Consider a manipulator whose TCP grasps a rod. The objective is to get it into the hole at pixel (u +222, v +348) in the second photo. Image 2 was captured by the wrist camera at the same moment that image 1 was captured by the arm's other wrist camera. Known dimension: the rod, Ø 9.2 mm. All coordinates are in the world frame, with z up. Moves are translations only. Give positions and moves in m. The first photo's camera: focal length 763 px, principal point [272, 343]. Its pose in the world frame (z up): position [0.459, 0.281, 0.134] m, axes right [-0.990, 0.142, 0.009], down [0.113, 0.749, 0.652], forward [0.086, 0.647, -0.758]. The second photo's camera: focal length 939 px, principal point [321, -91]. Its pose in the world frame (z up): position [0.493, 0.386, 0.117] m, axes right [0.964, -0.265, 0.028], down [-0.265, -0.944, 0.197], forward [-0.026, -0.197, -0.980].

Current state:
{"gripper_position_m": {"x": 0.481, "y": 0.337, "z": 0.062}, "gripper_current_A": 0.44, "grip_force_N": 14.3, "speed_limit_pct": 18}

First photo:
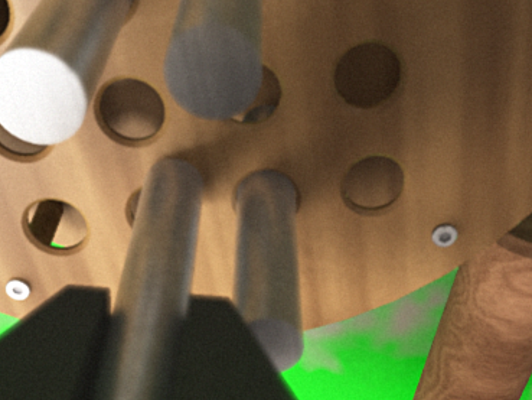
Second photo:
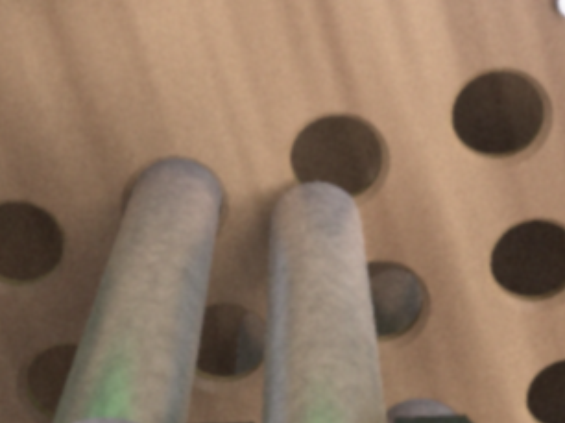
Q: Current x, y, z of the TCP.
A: {"x": 0.481, "y": 0.337, "z": 0.062}
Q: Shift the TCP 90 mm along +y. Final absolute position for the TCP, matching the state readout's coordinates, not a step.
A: {"x": 0.481, "y": 0.427, "z": 0.062}
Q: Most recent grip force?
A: 14.3 N
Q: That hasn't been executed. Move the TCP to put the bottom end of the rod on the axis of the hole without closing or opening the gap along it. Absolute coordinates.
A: {"x": 0.467, "y": 0.325, "z": 0.062}
